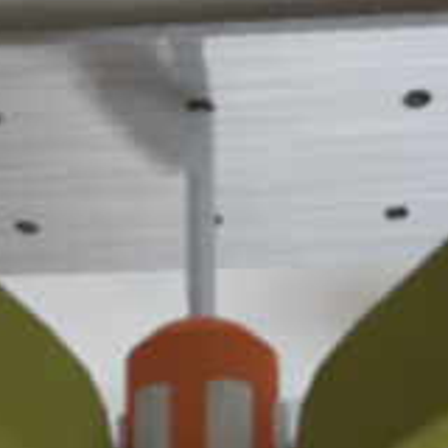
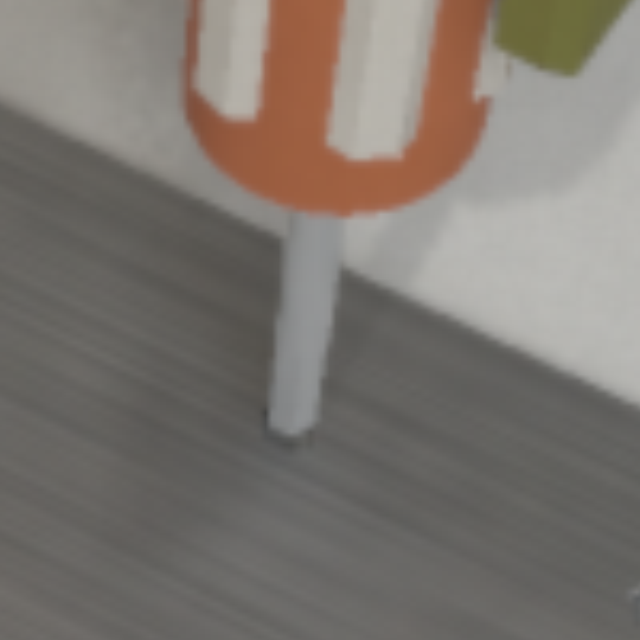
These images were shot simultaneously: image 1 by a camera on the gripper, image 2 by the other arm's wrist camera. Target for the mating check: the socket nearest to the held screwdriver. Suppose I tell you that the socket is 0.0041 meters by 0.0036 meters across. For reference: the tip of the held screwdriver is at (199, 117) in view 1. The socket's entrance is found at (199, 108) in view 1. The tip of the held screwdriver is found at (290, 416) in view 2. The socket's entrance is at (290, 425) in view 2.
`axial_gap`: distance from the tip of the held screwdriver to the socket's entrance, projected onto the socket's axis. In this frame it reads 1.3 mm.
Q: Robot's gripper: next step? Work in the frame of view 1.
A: It's lined up and straight, so guide it straight in.
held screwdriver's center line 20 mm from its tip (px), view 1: (201, 249)
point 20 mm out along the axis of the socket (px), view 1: (201, 241)
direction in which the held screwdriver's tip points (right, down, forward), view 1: [-0.01, -0.95, 0.30]
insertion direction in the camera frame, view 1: [-0.01, -0.96, 0.29]
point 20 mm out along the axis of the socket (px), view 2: (312, 258)
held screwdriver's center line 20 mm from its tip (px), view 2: (314, 245)
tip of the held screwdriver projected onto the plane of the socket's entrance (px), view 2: (289, 426)
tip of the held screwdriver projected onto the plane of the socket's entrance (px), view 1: (199, 109)
